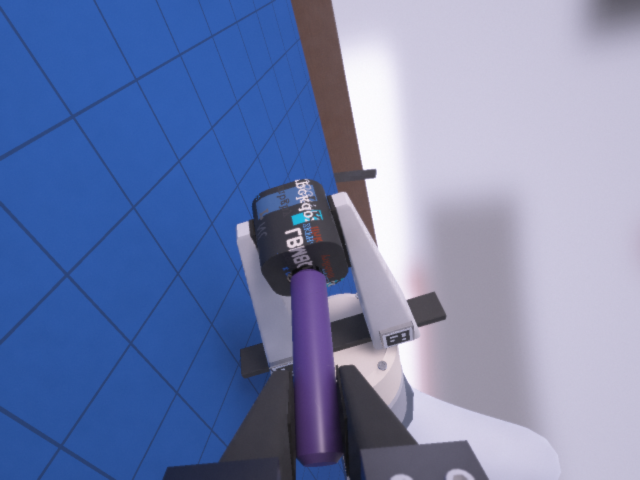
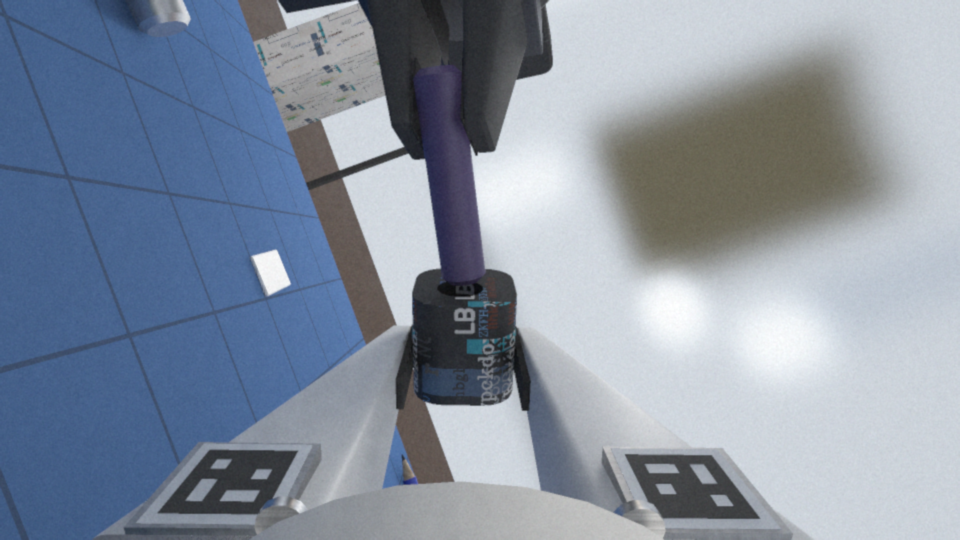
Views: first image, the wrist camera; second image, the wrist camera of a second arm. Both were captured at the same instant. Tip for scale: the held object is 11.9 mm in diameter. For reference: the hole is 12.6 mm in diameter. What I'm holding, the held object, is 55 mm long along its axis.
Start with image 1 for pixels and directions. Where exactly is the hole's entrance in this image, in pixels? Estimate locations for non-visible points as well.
(305, 275)
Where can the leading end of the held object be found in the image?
(307, 275)
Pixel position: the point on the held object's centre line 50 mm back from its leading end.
(318, 443)
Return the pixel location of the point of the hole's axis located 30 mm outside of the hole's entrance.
(324, 360)
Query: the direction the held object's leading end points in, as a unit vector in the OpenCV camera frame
[-0.08, -0.79, 0.61]
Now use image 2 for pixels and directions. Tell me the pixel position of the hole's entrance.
(460, 288)
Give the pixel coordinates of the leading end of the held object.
(464, 280)
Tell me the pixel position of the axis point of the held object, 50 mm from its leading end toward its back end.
(439, 87)
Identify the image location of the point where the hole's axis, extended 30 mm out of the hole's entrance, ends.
(461, 176)
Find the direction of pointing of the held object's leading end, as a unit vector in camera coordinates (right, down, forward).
[0.12, 0.95, 0.29]
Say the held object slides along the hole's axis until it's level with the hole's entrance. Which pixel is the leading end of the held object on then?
(464, 285)
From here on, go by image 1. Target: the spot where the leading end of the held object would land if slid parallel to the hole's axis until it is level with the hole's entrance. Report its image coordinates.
(306, 272)
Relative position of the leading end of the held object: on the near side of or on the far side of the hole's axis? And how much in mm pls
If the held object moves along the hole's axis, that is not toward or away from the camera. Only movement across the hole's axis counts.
Near side, 2 mm
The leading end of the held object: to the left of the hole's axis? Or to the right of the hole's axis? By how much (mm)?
Right, 1 mm
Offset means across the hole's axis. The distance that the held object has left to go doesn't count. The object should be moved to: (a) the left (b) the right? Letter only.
a
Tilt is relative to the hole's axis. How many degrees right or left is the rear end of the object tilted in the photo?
8° left.
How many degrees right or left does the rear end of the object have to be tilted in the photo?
8° right.
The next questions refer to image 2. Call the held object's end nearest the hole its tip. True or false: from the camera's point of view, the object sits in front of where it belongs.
False
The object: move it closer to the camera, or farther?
Closer
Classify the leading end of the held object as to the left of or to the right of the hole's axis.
Right
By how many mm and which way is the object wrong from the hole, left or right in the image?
1 mm right
